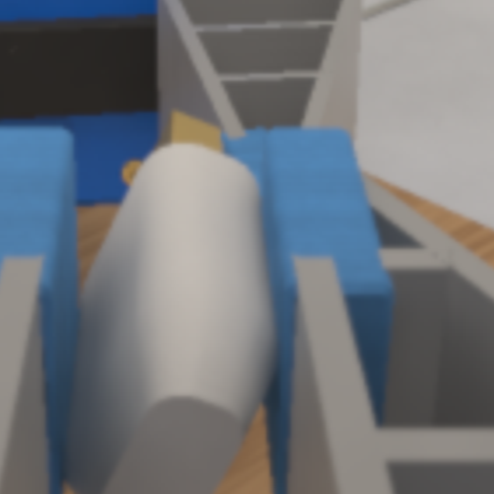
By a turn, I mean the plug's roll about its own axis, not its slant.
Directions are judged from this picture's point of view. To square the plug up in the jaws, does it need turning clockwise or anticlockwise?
Anticlockwise
